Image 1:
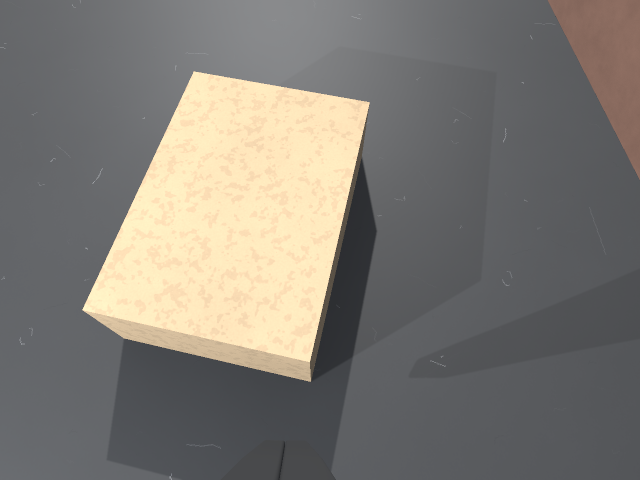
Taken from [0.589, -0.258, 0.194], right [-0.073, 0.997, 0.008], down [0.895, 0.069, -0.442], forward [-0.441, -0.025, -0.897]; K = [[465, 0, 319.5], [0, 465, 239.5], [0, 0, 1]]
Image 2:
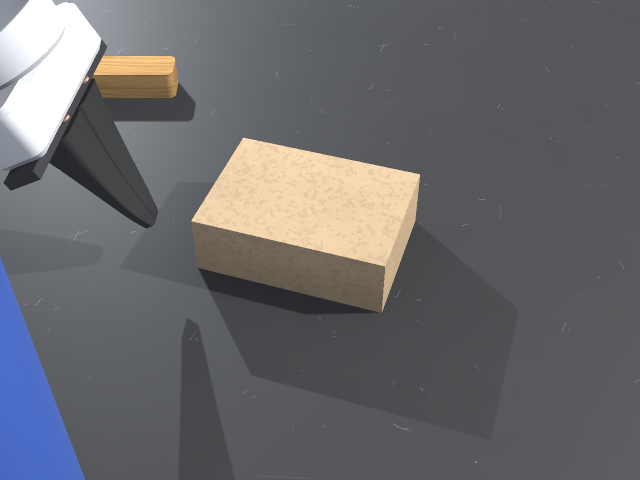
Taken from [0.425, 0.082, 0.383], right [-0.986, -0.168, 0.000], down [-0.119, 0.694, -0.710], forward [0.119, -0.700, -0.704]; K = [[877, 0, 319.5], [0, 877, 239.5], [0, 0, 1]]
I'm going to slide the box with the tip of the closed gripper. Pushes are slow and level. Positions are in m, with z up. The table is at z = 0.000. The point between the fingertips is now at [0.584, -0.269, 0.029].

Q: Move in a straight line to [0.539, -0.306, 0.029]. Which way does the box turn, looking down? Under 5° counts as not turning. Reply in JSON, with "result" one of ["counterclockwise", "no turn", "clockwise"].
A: {"result": "clockwise"}

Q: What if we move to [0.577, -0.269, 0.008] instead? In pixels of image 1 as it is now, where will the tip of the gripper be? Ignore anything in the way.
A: [290, 430]

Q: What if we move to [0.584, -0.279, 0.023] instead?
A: [255, 445]

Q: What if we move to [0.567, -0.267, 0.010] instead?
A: [298, 401]

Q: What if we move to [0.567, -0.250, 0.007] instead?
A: [341, 405]
